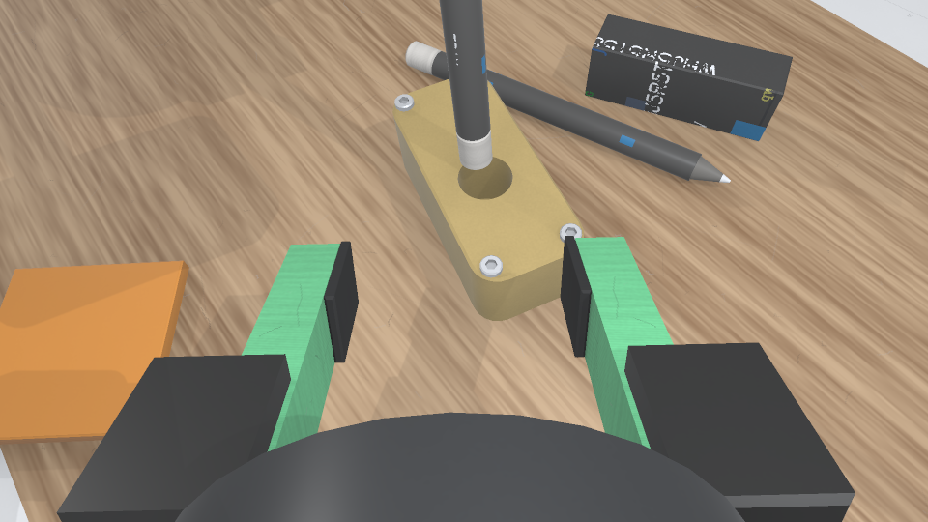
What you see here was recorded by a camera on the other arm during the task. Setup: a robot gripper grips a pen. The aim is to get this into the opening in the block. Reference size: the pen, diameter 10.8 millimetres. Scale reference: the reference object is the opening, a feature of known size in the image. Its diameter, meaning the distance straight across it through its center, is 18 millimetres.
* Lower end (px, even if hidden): [476, 159]
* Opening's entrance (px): [485, 177]
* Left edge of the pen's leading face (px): [463, 160]
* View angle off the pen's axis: 43°
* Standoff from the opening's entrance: 2.2 mm
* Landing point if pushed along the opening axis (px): [476, 164]
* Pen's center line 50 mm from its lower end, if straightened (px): [469, 37]
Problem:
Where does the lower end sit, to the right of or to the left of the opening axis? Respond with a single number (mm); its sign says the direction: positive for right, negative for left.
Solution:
-2.7
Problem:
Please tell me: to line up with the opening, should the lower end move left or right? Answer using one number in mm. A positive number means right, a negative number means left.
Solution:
+2.7
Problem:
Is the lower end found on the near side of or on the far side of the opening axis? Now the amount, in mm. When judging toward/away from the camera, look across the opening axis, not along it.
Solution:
Far side, 5.8 mm
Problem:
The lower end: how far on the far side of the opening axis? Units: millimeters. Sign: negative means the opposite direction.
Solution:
+5.8
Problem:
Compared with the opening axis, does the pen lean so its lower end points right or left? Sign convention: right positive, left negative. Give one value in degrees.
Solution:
+2
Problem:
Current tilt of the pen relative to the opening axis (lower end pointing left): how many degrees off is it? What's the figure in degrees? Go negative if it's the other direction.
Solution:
-2
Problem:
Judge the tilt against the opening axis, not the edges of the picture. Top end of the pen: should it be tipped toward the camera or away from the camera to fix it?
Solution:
toward
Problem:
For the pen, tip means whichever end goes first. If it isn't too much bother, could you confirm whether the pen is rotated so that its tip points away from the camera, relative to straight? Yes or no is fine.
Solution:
No
